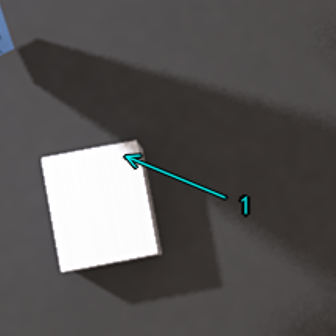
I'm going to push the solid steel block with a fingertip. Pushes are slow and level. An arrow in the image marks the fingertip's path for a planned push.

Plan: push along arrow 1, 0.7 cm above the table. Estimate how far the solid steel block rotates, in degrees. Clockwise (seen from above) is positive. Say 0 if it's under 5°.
-27
